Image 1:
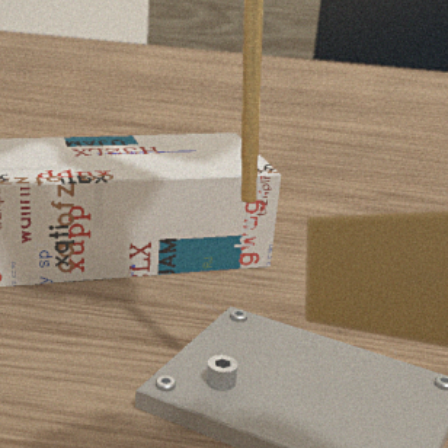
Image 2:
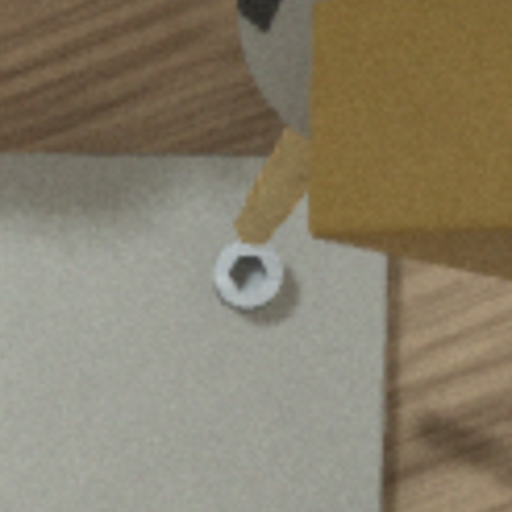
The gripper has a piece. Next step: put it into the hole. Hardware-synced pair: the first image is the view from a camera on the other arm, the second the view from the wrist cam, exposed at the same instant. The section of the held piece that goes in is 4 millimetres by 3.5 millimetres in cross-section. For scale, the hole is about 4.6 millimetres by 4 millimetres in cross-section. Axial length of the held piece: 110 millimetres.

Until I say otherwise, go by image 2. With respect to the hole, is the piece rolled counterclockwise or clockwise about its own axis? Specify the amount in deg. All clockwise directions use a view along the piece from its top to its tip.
Hard to tell from this view: probably between 6° clockwise and 22° counterclockwise. I'd look again from closer, or from another side.
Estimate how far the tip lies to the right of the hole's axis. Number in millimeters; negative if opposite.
-2
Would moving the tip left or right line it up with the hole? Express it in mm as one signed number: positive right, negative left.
2
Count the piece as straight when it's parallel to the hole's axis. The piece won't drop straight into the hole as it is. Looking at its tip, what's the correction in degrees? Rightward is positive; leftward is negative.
+4°
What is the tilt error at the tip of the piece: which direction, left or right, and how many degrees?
Left, 4°
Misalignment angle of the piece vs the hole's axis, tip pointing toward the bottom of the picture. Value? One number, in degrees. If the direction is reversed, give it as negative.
1
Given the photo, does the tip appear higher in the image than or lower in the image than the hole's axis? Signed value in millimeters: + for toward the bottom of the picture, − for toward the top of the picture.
2
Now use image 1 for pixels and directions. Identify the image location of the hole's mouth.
(222, 363)
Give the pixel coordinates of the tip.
(248, 200)
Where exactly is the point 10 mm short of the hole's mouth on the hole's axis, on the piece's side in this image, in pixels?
(226, 329)
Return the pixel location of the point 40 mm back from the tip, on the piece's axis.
(253, 22)
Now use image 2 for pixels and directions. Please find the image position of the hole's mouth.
(248, 273)
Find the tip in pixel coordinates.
(254, 226)
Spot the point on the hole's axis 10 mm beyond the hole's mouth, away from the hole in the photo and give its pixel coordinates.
(252, 260)
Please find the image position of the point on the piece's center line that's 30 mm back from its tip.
(303, 152)
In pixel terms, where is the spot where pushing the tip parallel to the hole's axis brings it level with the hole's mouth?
(234, 291)
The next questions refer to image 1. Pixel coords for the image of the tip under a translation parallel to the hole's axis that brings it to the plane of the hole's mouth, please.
(231, 361)
